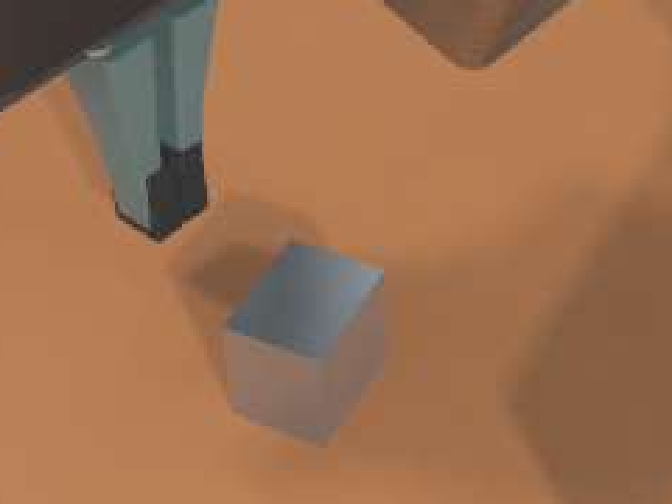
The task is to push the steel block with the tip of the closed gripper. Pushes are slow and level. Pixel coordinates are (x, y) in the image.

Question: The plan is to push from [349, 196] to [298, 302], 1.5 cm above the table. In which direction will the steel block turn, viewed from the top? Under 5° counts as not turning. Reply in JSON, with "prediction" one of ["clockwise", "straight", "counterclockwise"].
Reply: {"prediction": "counterclockwise"}
